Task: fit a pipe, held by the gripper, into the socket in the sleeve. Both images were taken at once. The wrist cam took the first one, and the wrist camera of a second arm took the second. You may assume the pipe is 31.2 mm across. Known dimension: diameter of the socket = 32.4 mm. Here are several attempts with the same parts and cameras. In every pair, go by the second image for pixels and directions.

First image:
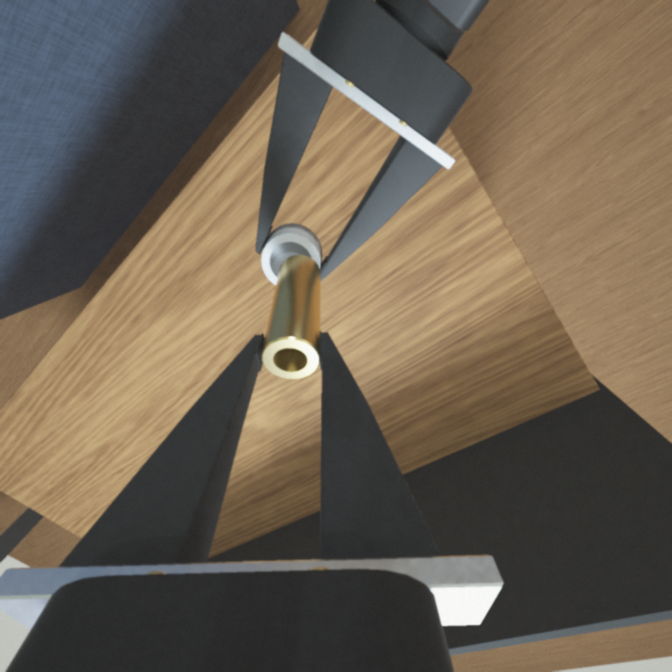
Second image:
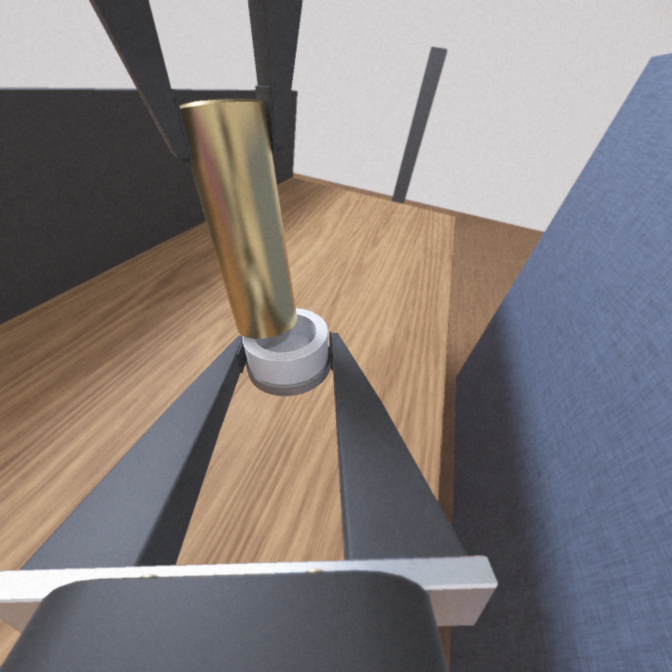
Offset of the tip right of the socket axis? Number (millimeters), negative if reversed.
-8.4
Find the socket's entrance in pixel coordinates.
[285, 331]
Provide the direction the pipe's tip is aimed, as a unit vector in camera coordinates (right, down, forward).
[0.09, 0.84, 0.54]

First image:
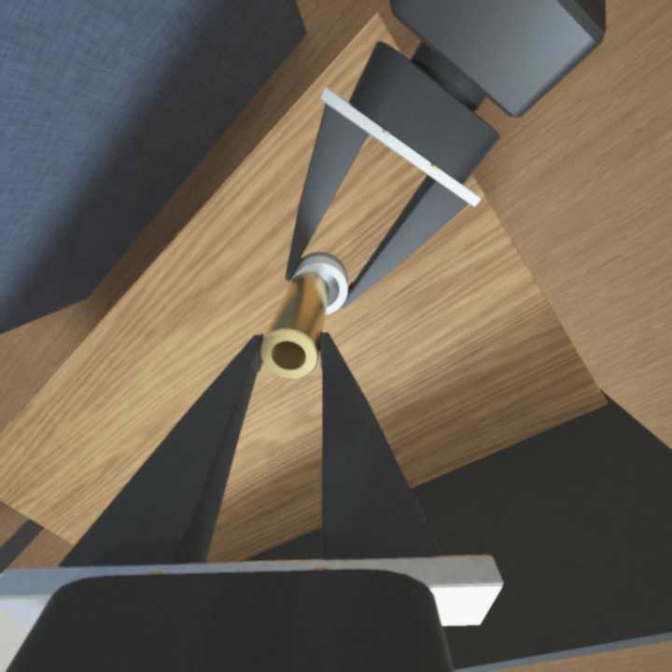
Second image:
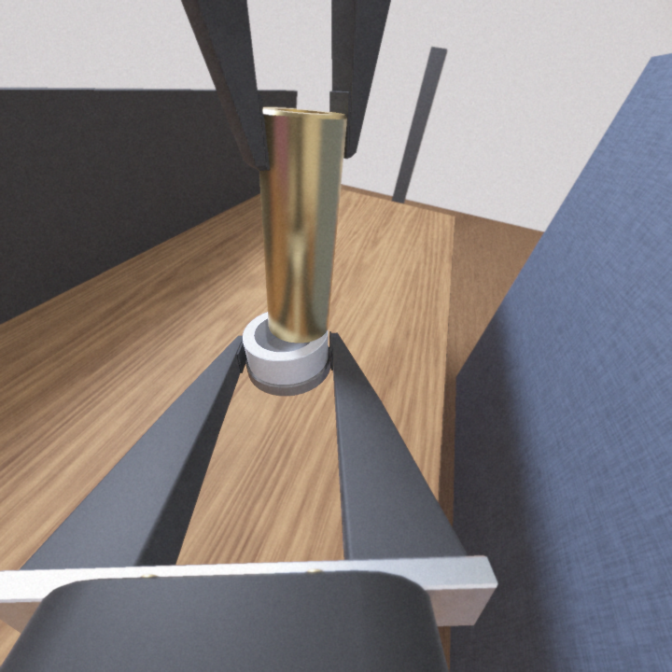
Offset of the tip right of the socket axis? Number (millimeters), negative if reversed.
7.2
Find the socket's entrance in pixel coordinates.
[285, 331]
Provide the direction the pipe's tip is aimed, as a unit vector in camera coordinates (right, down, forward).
[-0.07, 0.78, 0.62]

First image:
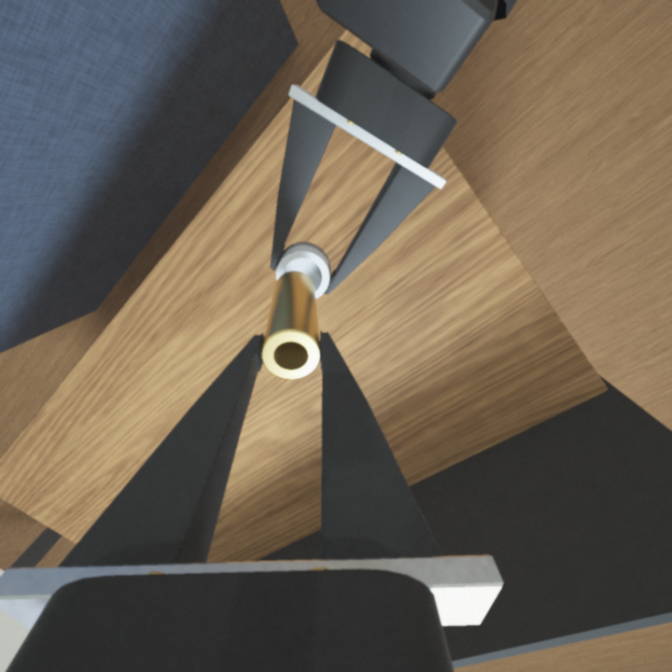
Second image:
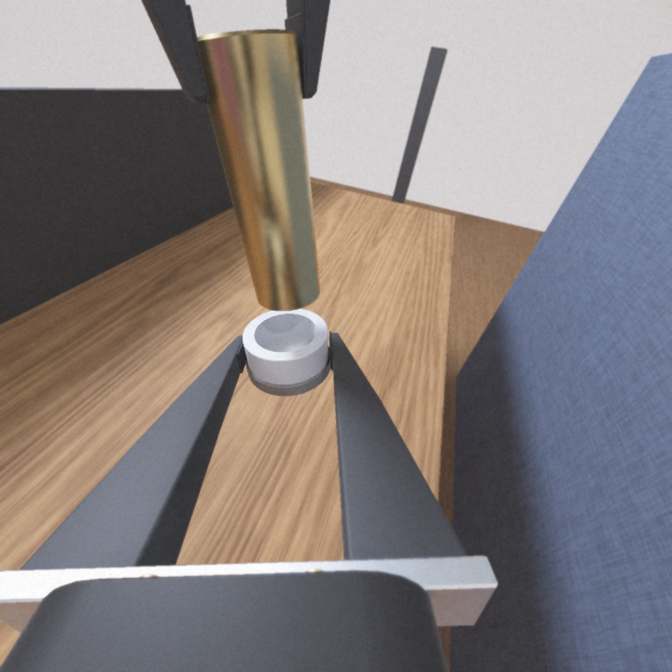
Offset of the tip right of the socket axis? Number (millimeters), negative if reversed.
4.0
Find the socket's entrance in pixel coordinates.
[285, 331]
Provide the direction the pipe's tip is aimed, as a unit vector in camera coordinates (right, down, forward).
[0.07, 0.76, 0.65]

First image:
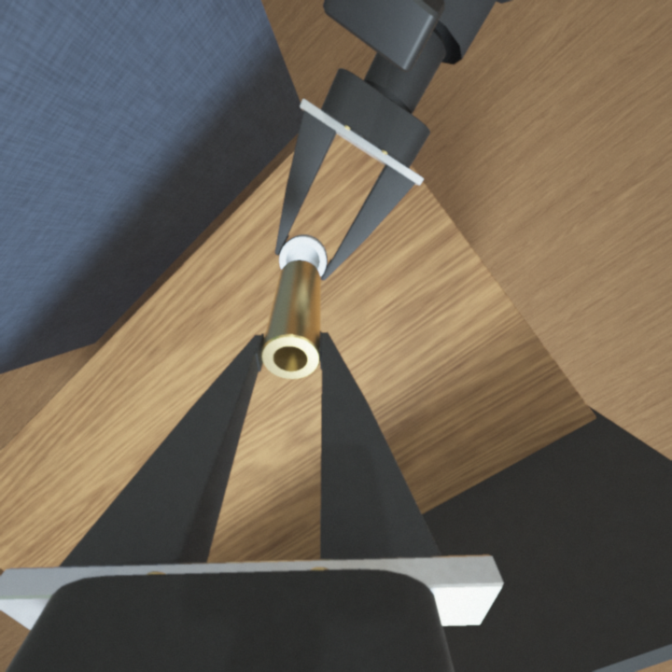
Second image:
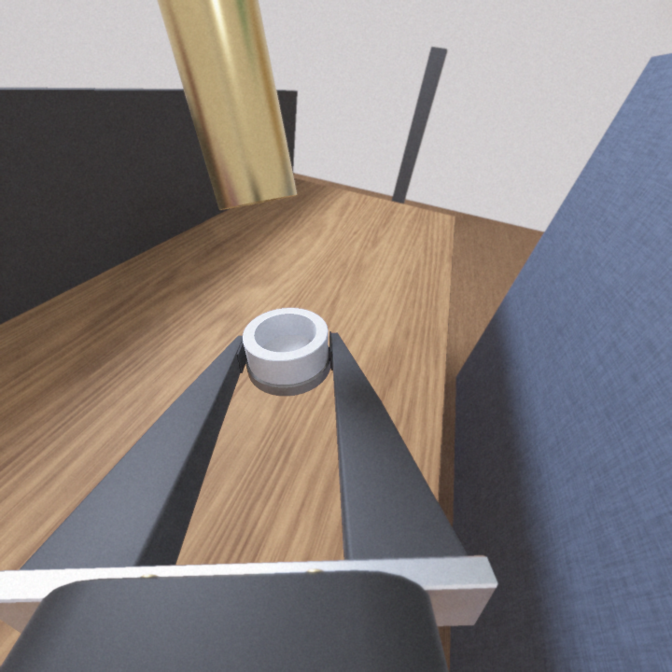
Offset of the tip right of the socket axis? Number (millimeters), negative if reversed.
-3.7
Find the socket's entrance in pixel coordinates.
[285, 331]
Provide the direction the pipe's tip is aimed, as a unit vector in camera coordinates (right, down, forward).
[0.18, 0.90, 0.40]

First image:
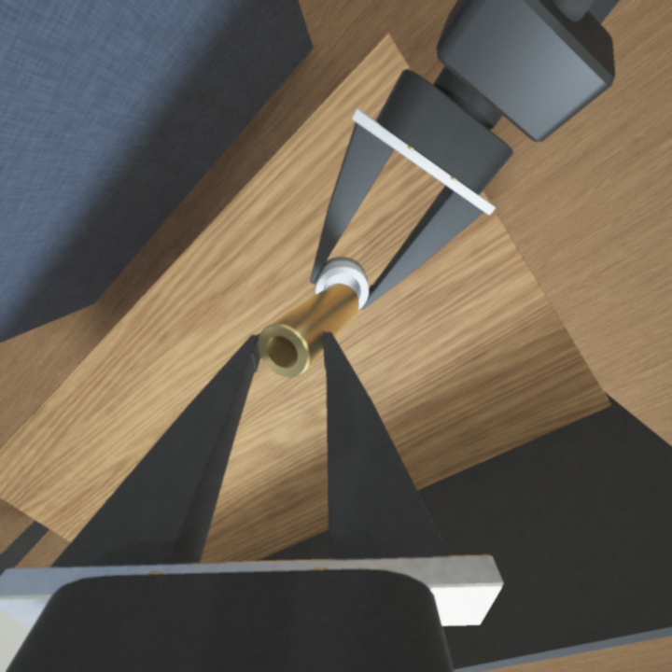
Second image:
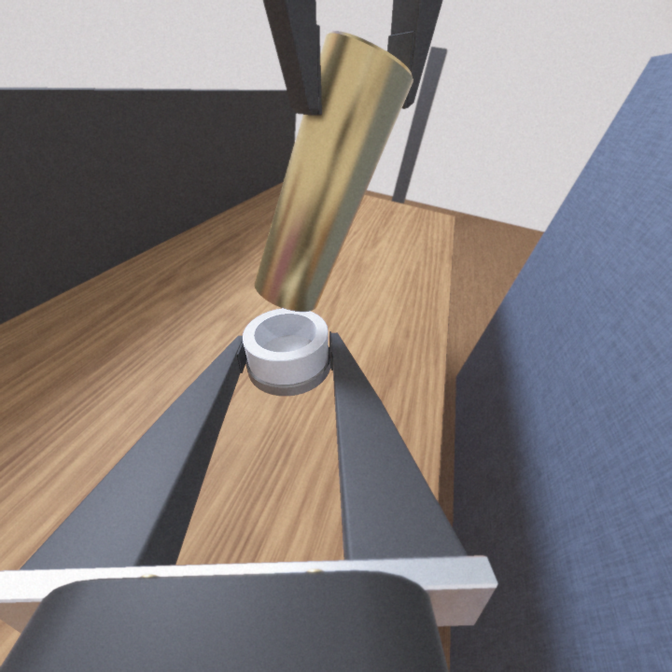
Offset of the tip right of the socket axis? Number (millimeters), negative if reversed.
3.1
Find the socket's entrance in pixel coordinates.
[285, 331]
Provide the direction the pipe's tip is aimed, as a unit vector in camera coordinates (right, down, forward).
[-0.37, 0.78, 0.51]

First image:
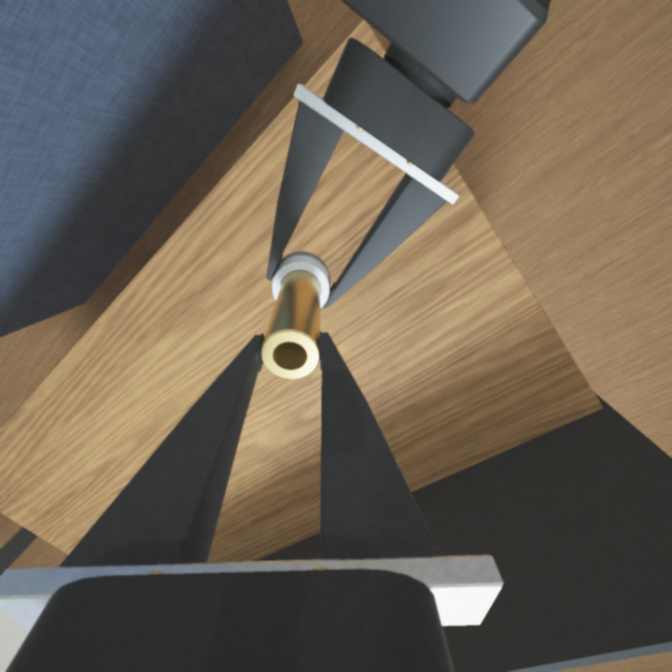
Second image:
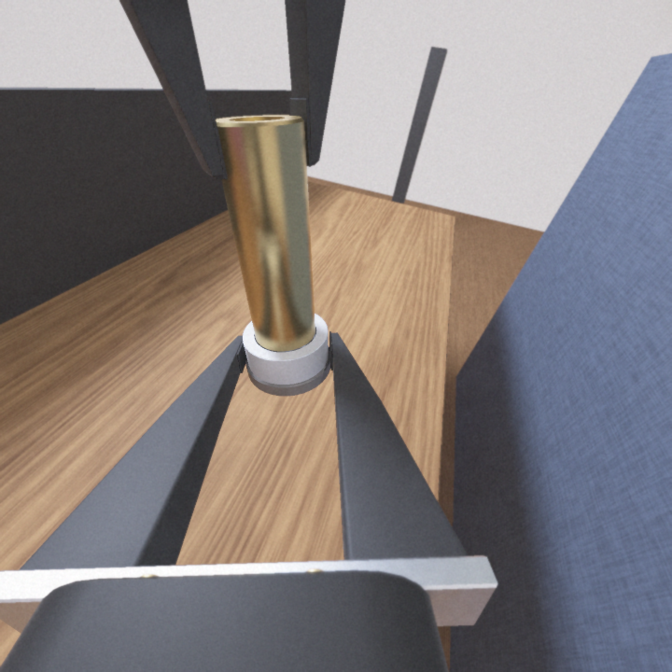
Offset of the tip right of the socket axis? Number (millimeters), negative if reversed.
0.0
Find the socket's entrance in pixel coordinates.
[285, 331]
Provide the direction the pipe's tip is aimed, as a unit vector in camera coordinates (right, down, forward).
[0.02, 0.78, 0.63]
